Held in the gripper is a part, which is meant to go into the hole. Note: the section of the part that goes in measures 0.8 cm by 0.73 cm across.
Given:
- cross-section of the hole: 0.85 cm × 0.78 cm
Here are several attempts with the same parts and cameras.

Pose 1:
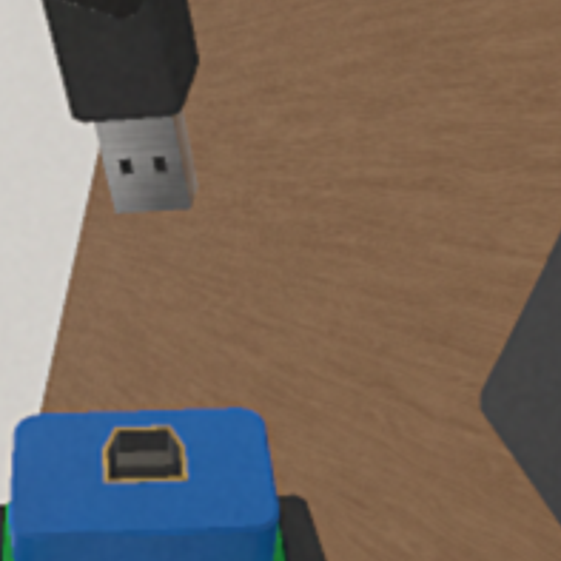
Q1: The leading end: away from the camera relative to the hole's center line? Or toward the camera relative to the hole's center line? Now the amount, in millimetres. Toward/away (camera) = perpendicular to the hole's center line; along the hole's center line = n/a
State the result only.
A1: 9.1 mm away

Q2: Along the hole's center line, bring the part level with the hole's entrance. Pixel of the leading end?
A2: (158, 399)

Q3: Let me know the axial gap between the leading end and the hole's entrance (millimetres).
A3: 29.6

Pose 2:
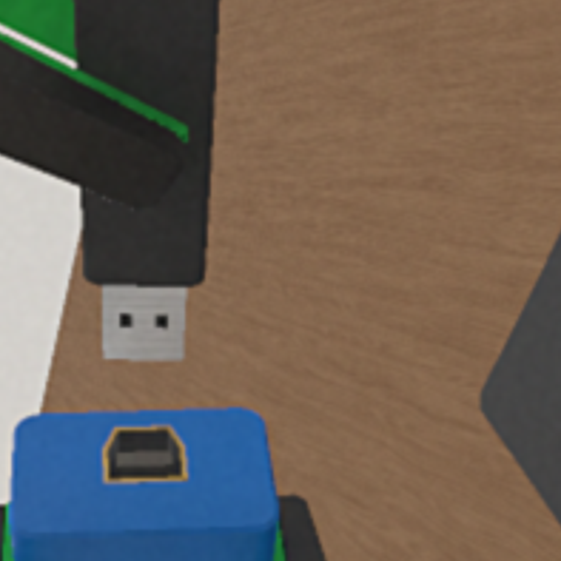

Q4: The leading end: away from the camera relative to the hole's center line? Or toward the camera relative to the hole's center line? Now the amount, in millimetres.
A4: 1.7 mm toward

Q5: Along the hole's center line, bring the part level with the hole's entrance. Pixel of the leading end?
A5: (144, 464)

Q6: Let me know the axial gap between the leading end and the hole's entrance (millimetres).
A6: 19.3

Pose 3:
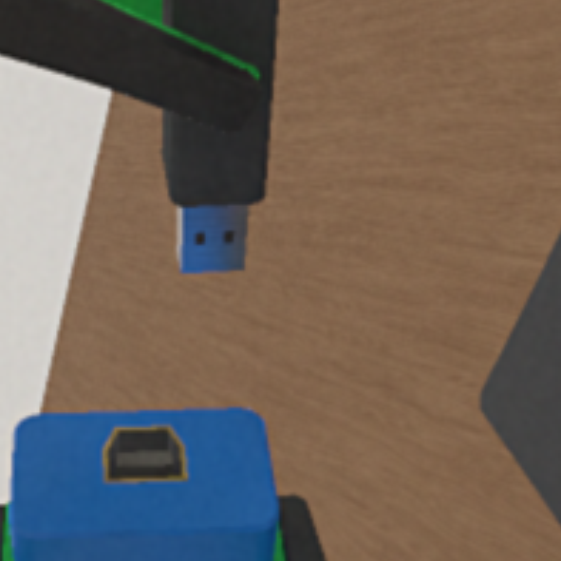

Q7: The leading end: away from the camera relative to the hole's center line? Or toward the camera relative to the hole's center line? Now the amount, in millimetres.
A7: 25.8 mm away

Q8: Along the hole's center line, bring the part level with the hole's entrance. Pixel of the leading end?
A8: (206, 313)

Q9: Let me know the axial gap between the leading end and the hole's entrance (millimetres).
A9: 9.6

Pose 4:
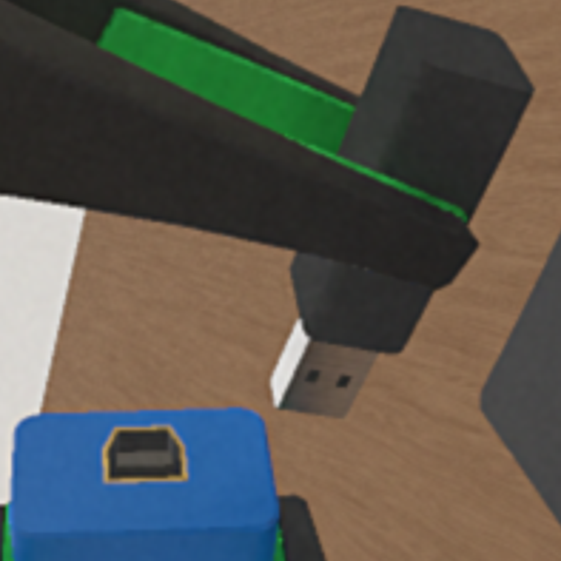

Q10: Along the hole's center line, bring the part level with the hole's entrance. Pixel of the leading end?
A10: (297, 450)

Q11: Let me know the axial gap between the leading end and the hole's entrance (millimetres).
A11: 9.3

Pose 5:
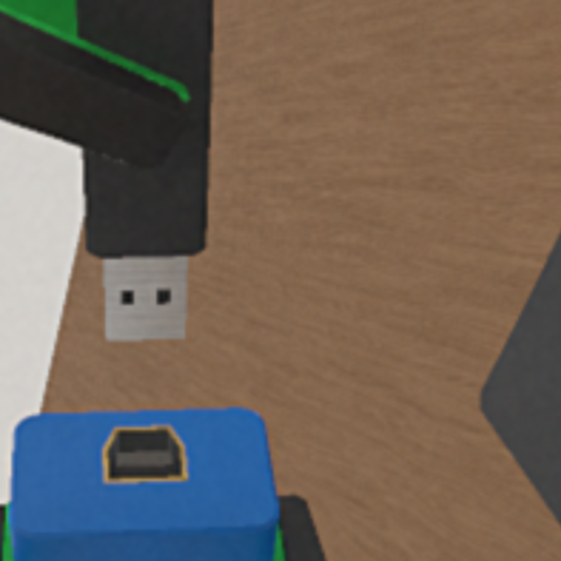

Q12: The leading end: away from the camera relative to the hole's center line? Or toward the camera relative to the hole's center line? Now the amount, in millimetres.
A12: 0.0 mm

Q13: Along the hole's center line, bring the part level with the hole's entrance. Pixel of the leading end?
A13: (144, 453)

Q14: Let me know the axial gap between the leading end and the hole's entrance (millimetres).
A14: 20.2

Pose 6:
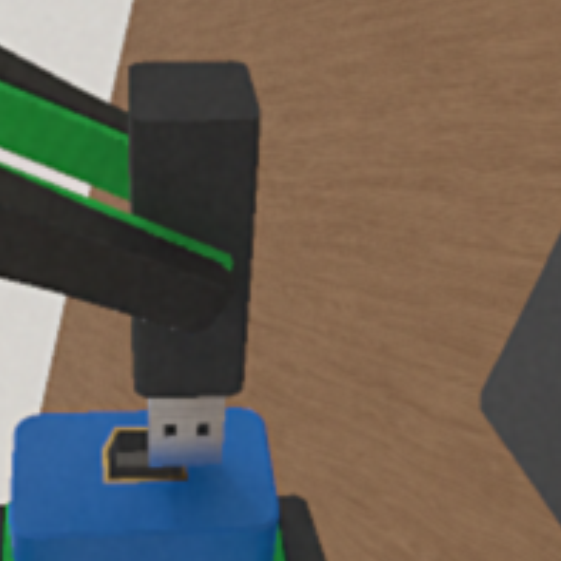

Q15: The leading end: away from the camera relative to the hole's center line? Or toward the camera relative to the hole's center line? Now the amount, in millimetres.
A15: 1.1 mm toward

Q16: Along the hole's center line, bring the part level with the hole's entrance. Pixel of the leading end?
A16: (182, 461)

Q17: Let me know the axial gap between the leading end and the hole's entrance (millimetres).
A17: 2.9

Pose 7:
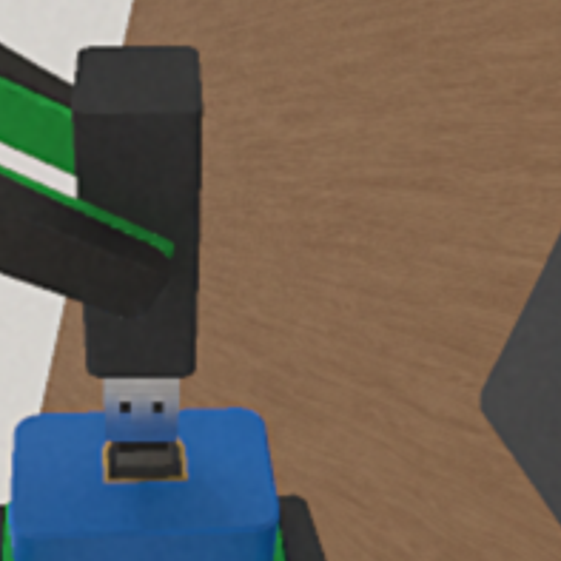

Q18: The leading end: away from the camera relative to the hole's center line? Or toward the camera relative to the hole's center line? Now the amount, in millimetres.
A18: 1.3 mm away

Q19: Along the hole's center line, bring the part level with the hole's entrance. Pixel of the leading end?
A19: (142, 446)

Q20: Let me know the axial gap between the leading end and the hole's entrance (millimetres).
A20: 4.5

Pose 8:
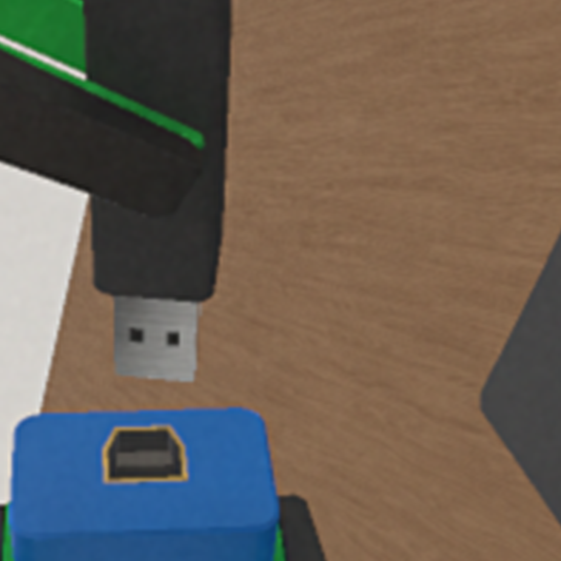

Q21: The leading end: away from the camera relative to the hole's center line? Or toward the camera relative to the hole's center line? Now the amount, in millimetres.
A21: 3.2 mm toward

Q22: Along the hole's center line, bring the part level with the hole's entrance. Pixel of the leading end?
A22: (157, 474)

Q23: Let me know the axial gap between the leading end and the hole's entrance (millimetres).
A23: 17.8
